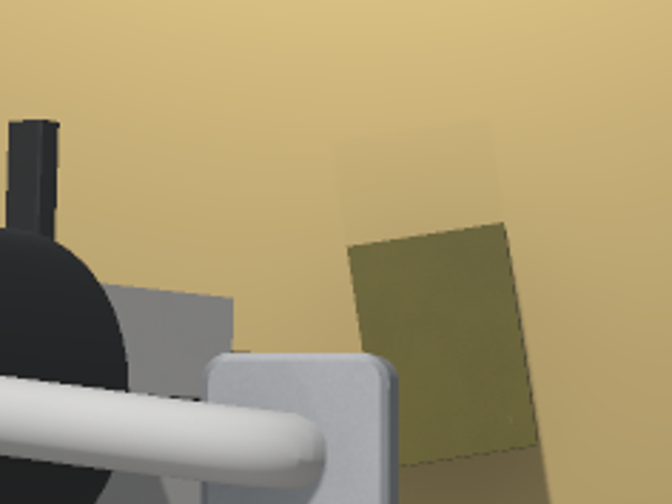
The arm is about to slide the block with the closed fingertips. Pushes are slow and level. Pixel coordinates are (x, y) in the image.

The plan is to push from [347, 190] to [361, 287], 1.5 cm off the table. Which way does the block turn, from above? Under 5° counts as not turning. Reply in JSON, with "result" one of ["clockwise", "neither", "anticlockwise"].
{"result": "anticlockwise"}
